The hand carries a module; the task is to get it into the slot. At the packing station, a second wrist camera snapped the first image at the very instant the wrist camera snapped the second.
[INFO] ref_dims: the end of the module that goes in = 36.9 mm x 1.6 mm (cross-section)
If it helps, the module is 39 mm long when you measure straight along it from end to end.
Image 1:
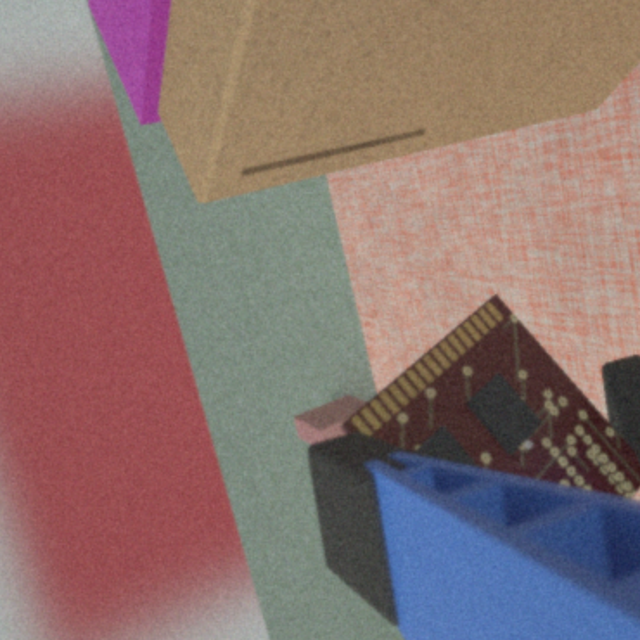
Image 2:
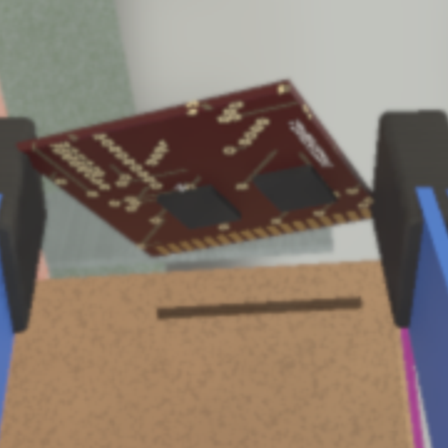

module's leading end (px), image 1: (423, 354)
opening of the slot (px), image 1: (340, 150)
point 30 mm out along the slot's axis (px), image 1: (415, 297)
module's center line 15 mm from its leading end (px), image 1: (485, 427)
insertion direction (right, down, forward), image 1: [-0.43, -0.87, 0.25]
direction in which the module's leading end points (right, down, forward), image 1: [-0.65, -0.76, 0.10]
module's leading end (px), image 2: (263, 233)
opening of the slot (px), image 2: (257, 308)
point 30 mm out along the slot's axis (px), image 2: (239, 248)
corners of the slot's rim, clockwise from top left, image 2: (156, 307), (361, 296), (362, 309), (156, 319)
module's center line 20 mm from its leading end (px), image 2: (209, 180)
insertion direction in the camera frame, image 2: [0.16, 0.53, 0.83]
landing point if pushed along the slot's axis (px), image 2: (283, 317)
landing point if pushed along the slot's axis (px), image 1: (319, 149)
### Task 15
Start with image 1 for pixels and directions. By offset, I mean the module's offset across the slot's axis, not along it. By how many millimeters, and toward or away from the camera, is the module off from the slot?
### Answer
4.0 mm toward the camera.
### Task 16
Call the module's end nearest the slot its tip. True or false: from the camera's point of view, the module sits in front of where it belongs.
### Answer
True
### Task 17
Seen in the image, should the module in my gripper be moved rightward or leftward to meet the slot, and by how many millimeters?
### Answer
Rightward, 3.0 mm
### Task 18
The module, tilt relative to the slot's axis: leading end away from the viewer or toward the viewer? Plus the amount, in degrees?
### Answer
9° toward
